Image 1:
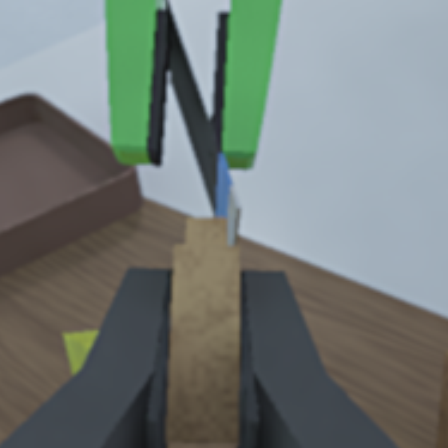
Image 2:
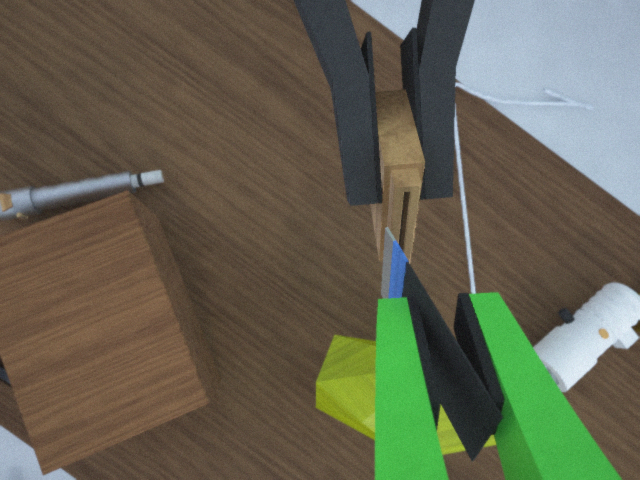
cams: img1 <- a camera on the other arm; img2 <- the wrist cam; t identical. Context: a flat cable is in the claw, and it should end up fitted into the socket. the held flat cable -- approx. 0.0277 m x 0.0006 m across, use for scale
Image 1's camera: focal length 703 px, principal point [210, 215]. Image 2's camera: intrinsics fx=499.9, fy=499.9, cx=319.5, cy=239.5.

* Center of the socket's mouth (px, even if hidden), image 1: [206, 258]
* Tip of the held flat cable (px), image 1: [235, 242]
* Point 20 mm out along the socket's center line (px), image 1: [208, 151]
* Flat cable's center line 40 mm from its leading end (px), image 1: [174, 59]
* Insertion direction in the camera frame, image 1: [-0.02, 0.91, -0.42]
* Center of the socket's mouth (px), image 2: [402, 233]
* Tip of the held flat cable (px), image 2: [384, 263]
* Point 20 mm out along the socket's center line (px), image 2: [417, 306]
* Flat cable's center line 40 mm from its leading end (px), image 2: [473, 420]
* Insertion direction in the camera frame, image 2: [-0.06, -0.79, 0.61]
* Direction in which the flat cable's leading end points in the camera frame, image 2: [-0.35, -0.73, 0.59]
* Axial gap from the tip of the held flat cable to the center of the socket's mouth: 5 mm
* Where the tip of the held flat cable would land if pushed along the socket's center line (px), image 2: [381, 247]
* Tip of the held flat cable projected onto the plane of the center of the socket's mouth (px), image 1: [235, 269]
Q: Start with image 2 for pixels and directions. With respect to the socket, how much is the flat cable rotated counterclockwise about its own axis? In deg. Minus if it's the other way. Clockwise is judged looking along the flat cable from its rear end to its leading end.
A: 0
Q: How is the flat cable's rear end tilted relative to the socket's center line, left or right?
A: Right
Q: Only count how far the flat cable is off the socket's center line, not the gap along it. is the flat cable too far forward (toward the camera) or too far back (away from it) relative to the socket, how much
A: too far back, 4 mm
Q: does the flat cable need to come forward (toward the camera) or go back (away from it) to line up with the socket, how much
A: forward, 4 mm
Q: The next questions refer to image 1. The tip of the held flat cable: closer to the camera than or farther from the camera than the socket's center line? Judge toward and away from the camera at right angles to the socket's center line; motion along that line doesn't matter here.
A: Farther
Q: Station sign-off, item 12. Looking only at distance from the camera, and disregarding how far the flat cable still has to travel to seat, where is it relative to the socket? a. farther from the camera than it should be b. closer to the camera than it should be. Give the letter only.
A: a
